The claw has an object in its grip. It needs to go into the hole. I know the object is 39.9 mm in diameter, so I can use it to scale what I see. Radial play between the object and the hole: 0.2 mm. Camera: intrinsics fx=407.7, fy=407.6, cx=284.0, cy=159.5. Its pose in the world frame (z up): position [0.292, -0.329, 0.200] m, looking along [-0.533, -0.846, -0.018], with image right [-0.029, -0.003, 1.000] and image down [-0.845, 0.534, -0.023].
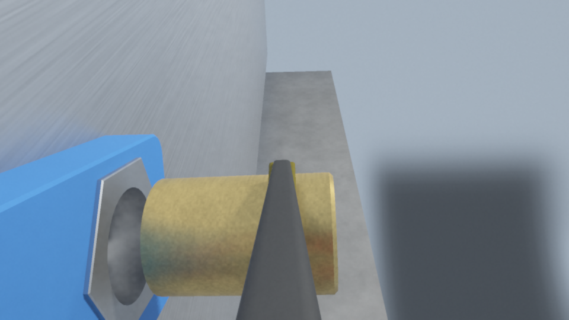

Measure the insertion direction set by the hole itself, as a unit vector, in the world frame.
[0.00, 0.00, -1.00]

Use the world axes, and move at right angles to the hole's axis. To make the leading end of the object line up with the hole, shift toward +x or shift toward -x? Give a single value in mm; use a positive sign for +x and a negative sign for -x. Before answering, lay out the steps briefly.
Move toward the bottom of the picture ≈ 2.7 mm, along [-0.73, 0.68, 0.00]
Move away from the viewer ≈ 1.9 mm, along [-0.68, -0.73, 0.00]
x: 2.7 × -0.73 + 1.9 × -0.68 = -3.3 mm
Answer: -3.3

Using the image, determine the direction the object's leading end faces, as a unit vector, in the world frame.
[-0.05, -0.05, -1.00]

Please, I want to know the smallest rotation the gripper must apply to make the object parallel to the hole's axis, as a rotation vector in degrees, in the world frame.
[3, -3, 0]

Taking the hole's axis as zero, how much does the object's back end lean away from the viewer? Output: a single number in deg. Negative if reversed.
-4

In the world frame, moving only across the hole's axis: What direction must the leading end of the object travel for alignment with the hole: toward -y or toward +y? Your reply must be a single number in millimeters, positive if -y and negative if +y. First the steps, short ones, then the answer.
Move toward the bottom of the picture ≈ 2.7 mm, along [-0.73, 0.68, 0.00]
Move away from the viewer ≈ 1.9 mm, along [-0.68, -0.73, 0.00]
y: 2.7 × 0.68 + 1.9 × -0.73 = 0.4 mm
Answer: -0.4
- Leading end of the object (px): (165, 236)
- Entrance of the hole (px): (133, 244)
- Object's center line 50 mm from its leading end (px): (310, 232)
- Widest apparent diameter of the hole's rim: 118 px
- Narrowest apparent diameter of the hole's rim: 45 px
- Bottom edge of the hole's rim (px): (130, 304)
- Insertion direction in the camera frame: [-1.00, 0.02, 0.02]
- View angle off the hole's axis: 69°
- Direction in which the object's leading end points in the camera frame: [-0.99, 0.04, 0.09]
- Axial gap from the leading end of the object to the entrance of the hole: 11.9 mm
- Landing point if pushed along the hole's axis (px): (131, 236)
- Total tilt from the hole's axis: 4°
